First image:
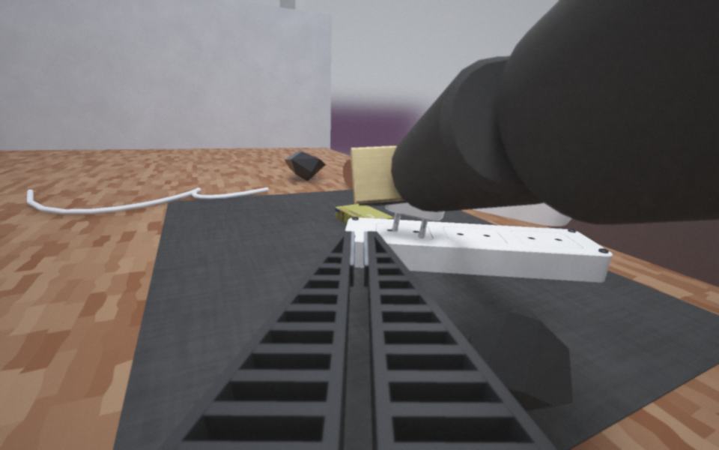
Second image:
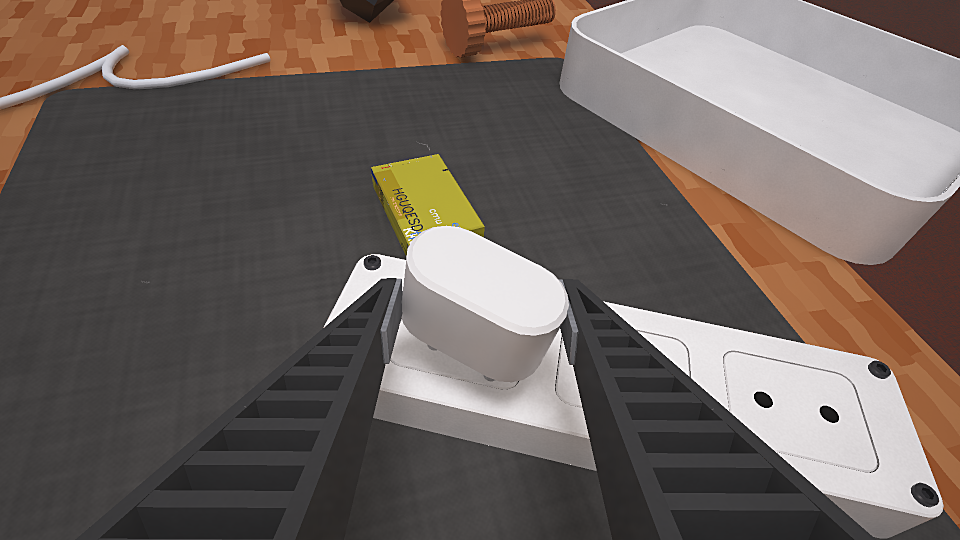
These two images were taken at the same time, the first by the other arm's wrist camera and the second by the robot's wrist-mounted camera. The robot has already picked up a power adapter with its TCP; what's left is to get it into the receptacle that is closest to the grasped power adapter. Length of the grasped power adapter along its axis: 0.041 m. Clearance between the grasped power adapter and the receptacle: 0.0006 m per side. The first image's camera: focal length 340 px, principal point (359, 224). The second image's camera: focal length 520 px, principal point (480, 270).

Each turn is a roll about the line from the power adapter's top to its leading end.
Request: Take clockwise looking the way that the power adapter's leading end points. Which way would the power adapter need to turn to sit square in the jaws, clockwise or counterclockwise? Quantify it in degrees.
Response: 26° counterclockwise
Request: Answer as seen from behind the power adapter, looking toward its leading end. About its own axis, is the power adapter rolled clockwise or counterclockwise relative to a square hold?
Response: clockwise
